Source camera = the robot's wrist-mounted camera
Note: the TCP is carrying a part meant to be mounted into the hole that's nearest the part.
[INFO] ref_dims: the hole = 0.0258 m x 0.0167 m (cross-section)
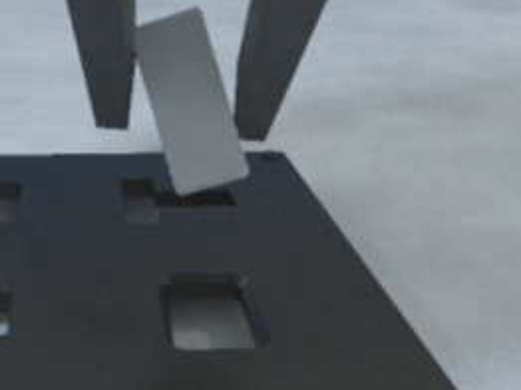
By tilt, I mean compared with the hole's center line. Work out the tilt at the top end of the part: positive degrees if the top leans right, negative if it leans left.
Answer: -19°
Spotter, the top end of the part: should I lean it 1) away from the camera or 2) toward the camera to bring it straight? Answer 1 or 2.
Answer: 2
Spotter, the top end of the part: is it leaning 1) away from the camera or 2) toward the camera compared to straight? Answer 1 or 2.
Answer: 1
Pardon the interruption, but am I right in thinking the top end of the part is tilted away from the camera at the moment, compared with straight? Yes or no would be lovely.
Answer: Yes
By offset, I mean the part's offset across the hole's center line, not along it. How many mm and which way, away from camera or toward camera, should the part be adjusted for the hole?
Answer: 2.2 mm away from the camera.
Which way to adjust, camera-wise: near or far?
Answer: Far.
